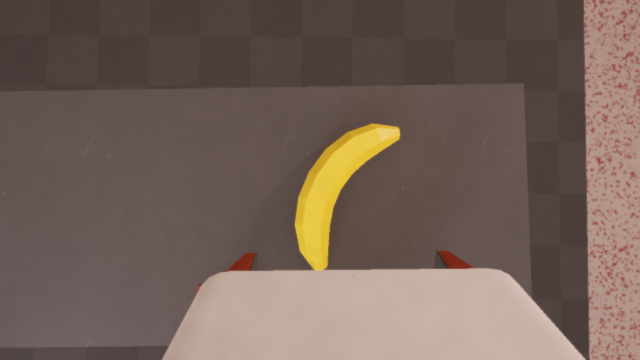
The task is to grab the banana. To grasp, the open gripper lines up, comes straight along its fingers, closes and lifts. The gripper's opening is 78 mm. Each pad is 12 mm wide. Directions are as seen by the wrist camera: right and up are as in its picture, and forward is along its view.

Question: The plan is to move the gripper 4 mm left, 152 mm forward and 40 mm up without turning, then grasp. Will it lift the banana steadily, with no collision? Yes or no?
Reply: Yes

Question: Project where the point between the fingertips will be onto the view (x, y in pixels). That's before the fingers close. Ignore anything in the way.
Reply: (328, 176)

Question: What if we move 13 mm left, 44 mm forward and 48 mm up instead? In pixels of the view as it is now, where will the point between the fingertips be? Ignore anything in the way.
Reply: (317, 160)

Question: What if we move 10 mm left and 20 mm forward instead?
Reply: (323, 254)

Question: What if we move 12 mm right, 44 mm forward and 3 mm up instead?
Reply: (361, 241)

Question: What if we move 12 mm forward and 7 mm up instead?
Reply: (343, 244)

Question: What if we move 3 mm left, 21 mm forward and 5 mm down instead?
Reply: (336, 263)

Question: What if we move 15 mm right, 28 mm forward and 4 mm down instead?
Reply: (370, 259)

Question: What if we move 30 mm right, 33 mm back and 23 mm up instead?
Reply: (435, 218)
